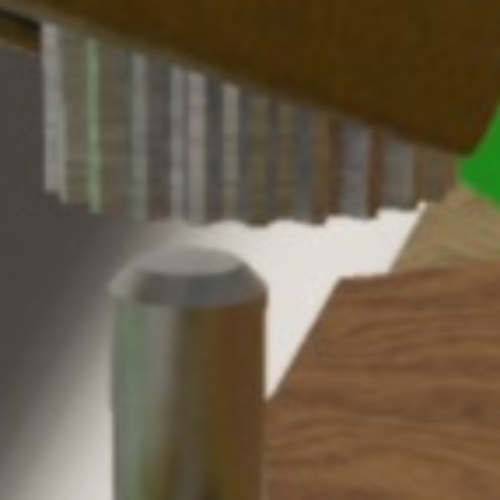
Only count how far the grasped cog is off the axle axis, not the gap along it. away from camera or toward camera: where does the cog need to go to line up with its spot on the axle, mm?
toward camera, 3.6 mm
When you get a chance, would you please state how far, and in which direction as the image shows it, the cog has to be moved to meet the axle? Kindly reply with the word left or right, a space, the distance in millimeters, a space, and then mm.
left 4.0 mm
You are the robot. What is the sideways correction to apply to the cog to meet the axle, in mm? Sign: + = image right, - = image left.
-4.0 mm
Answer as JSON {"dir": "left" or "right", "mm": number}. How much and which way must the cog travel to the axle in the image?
{"dir": "left", "mm": 4.0}
